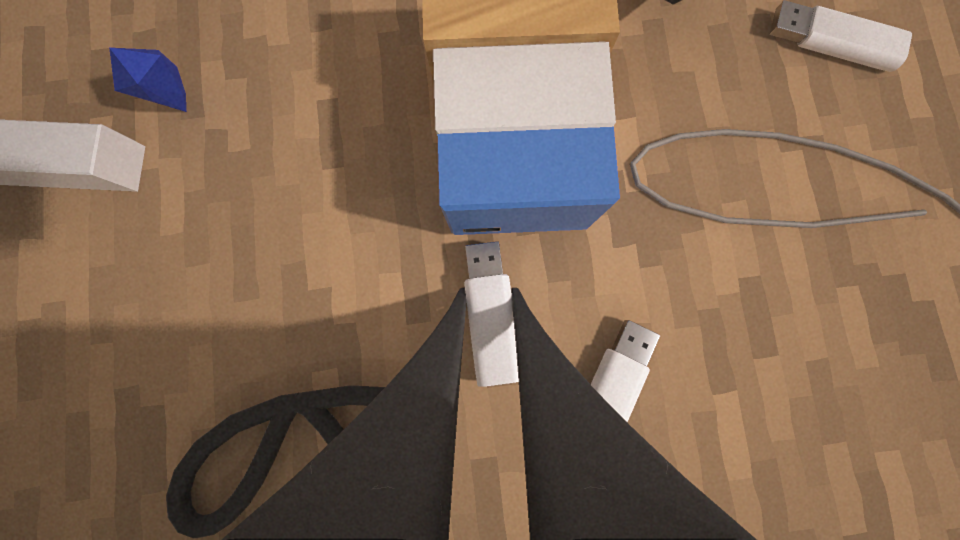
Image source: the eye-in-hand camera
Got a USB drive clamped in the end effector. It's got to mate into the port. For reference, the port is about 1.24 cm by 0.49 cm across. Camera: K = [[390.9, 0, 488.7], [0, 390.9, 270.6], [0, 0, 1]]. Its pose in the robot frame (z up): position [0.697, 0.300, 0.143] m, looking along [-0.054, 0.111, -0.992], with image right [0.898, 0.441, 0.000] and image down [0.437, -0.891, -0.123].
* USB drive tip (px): (482, 244)
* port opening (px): (482, 229)
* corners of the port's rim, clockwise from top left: (463, 229), (500, 227), (499, 230), (464, 232)
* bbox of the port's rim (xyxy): [463, 227, 500, 232]
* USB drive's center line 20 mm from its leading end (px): (489, 300)
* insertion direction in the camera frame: [-0.04, -0.99, 0.12]
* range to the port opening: 13.6 cm
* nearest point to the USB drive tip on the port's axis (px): (482, 241)
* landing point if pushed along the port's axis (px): (481, 233)
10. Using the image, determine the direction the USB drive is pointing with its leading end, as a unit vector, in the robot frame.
[-0.55, 0.83, 0.00]
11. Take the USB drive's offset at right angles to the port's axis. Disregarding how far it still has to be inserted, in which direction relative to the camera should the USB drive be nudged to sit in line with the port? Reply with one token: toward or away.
toward
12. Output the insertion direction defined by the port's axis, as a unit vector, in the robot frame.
[-0.48, 0.88, 0.00]
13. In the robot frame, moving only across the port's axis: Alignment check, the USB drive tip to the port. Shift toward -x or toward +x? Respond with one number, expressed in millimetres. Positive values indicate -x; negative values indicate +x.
-0.2
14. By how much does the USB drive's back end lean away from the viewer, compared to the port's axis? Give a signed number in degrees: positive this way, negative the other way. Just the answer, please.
0
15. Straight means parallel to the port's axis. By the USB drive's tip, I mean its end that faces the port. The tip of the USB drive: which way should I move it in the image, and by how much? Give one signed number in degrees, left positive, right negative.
-5°
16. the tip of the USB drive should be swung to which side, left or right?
right
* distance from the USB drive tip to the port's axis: 4.8 mm
